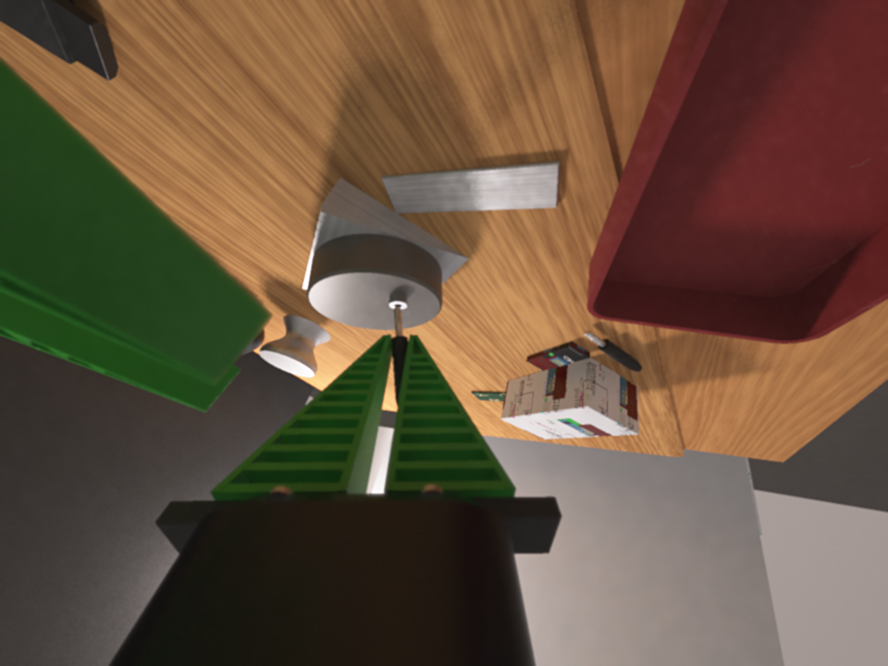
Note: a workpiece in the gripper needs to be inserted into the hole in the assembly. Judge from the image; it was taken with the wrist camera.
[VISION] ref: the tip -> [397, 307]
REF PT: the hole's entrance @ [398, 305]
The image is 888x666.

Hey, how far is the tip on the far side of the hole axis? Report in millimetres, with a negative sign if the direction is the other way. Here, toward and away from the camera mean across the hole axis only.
-7
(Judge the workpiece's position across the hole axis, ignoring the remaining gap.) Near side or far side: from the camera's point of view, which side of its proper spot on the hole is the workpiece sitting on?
Near side
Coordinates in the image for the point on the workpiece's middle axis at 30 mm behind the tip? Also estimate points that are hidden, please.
[401, 361]
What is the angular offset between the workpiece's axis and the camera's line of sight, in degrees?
62 degrees
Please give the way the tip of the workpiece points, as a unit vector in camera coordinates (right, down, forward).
[-0.13, -0.92, 0.38]
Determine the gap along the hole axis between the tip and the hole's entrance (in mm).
5 mm
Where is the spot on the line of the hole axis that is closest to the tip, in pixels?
[397, 313]
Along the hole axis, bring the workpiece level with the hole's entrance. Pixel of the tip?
[397, 299]
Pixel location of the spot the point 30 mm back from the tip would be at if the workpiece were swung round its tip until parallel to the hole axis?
[394, 361]
